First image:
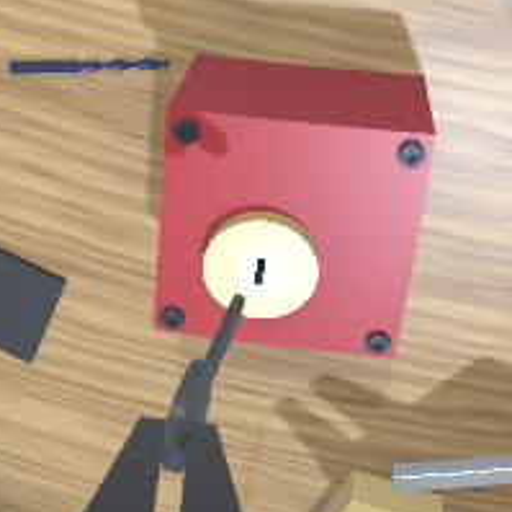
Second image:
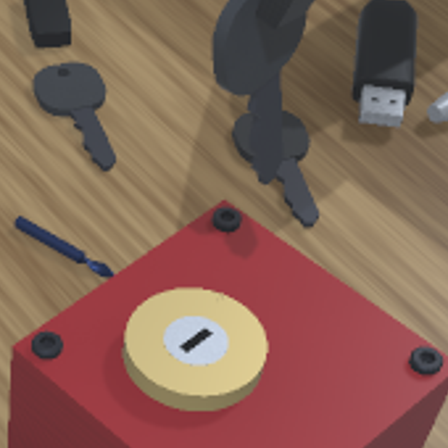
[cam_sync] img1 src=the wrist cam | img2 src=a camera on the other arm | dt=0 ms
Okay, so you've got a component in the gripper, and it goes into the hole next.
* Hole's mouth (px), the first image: [259, 271]
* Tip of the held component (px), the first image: [241, 298]
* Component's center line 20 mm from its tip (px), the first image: [214, 359]
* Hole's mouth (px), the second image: [196, 340]
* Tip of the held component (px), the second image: [266, 180]
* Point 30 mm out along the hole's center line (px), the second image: [216, 242]
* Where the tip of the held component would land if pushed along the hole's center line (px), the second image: [236, 302]
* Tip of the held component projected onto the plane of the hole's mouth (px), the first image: [259, 222]
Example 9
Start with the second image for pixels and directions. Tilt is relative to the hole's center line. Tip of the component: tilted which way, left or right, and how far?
11° to the right
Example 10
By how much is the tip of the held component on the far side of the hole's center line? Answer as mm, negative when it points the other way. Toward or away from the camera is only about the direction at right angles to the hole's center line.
+13.1
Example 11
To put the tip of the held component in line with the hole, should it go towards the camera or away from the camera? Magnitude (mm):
13.1 mm towards
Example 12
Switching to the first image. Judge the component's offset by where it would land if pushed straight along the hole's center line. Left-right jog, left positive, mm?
-2.9 mm
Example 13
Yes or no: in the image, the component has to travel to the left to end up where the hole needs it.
No
